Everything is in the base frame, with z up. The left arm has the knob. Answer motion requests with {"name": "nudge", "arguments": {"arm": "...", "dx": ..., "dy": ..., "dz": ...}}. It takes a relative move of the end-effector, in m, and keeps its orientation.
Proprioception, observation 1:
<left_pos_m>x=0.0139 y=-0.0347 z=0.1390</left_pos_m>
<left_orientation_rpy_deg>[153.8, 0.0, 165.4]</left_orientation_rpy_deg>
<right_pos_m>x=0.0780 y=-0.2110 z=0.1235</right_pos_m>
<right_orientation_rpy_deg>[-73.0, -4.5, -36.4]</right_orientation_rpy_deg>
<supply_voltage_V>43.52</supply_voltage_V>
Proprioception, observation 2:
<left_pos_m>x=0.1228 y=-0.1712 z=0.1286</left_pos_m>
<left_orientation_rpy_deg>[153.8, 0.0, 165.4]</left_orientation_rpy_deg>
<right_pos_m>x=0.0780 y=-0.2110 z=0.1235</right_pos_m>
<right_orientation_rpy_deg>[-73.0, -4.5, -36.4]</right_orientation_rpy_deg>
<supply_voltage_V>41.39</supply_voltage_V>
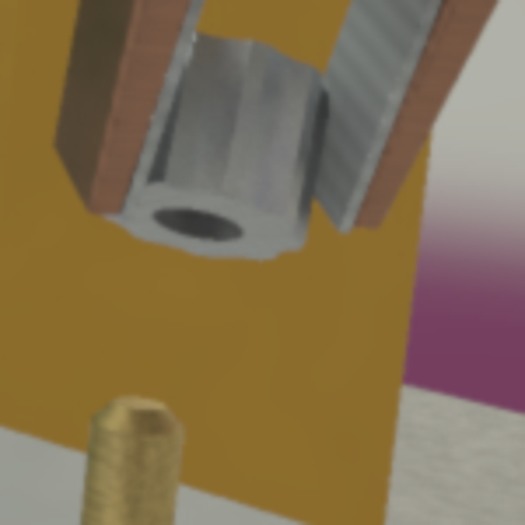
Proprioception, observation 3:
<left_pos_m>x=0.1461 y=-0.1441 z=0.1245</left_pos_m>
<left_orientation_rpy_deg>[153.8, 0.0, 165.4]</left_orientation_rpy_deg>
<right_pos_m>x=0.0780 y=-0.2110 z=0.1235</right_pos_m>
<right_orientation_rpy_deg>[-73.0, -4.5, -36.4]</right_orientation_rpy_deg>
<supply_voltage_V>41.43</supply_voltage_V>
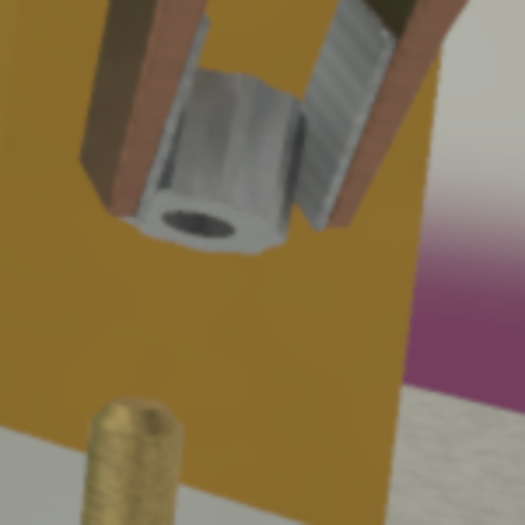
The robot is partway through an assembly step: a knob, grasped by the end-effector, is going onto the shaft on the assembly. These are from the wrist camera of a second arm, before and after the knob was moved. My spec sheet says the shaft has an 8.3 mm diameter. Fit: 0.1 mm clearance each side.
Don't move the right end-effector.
{"name": "nudge", "arguments": {"arm": "right", "dx": 0.0000, "dy": 0.0000, "dz": 0.0000}}
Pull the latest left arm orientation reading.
[153.8, 0.0, 165.4]
